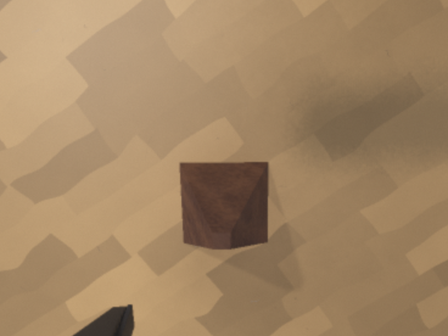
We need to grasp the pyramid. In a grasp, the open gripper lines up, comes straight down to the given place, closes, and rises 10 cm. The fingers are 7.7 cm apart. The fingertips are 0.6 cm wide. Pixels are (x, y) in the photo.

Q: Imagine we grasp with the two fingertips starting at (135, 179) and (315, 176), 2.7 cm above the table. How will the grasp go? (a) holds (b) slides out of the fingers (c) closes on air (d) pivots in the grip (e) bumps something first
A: c
